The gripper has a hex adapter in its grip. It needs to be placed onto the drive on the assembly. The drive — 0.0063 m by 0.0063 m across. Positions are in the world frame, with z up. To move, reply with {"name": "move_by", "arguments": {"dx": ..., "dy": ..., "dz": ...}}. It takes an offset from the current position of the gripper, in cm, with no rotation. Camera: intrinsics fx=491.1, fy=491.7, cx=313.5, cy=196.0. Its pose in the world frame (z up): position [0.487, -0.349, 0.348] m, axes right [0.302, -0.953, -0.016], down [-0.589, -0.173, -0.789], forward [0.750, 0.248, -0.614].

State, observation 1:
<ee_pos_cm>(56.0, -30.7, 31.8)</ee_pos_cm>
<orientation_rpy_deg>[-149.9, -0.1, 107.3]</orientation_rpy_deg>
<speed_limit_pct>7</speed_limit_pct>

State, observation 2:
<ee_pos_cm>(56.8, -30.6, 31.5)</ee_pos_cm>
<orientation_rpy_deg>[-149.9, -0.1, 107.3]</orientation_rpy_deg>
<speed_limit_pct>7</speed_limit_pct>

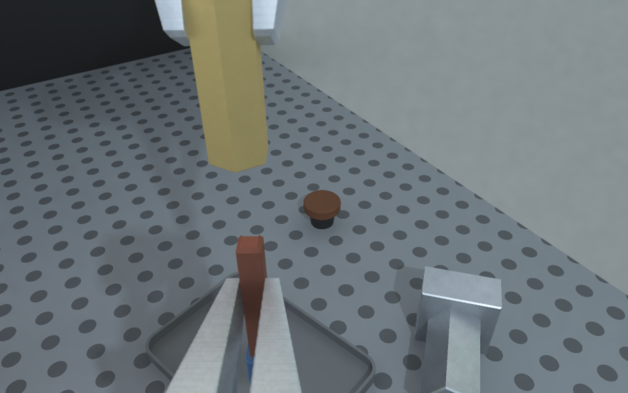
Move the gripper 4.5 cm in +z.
{"name": "move_by", "arguments": {"dx": 0.0, "dy": 0.0, "dz": 4.5}}

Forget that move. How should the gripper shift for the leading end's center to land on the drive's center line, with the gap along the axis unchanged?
{"name": "move_by", "arguments": {"dx": 0.0, "dy": 0.0, "dz": 0.0}}

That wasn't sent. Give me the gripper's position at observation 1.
(56.0, -30.7, 31.8)
